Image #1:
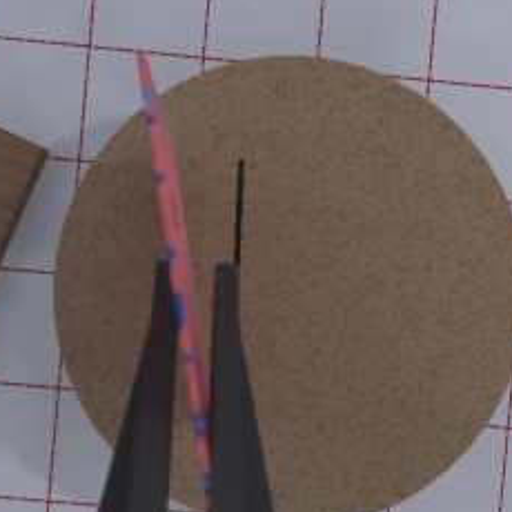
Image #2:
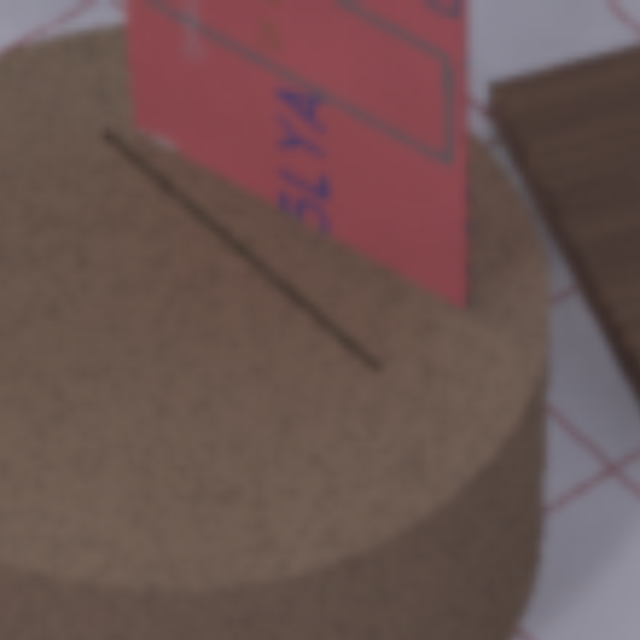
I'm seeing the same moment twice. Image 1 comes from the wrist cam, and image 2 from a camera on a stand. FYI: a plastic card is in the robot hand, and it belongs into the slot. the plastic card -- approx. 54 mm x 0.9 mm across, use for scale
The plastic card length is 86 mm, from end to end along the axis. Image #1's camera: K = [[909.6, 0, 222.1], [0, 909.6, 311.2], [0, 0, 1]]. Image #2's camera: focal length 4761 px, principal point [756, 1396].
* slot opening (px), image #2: [241, 249]
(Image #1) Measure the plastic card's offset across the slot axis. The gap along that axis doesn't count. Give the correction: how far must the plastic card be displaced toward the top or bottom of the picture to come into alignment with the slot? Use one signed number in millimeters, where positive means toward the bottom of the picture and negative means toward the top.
+1.8 mm
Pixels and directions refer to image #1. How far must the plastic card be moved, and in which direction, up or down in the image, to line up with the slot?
1.8 mm down
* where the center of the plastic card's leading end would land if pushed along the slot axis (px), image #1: [191, 283]
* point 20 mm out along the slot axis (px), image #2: [236, 138]
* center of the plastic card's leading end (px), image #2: [300, 217]
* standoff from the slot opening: 0.10 cm
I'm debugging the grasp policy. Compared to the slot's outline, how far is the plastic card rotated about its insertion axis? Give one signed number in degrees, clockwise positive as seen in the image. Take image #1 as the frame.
-11°
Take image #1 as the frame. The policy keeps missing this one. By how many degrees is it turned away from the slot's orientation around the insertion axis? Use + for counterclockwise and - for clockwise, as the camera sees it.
11°
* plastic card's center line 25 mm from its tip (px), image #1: [189, 286]
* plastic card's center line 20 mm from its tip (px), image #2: [294, 100]
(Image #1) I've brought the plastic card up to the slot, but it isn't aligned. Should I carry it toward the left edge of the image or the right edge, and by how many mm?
The right edge, 8.9 mm
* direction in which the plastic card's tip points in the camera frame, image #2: [-0.05, 0.52, 0.85]
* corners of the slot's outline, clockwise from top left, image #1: [238, 163], [244, 164], [232, 420], [226, 420]
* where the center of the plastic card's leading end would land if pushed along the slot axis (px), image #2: [300, 222]
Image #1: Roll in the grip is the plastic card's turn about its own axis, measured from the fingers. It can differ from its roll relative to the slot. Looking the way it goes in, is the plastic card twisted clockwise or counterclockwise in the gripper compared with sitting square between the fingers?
It's twisted counterclockwise in the gripper.
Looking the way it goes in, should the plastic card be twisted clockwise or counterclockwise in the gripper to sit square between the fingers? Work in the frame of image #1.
It should be twisted clockwise in the gripper.
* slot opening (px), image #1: [235, 292]
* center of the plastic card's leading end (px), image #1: [191, 283]
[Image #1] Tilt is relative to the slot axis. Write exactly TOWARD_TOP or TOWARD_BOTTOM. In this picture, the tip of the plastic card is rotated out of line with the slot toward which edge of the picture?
TOWARD_TOP
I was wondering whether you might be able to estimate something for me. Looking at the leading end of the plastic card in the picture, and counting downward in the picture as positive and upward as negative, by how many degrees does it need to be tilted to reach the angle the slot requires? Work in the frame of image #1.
+2°
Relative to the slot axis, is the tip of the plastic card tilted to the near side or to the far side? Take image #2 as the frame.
near side
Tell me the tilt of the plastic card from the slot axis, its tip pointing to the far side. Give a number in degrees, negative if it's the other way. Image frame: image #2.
-2
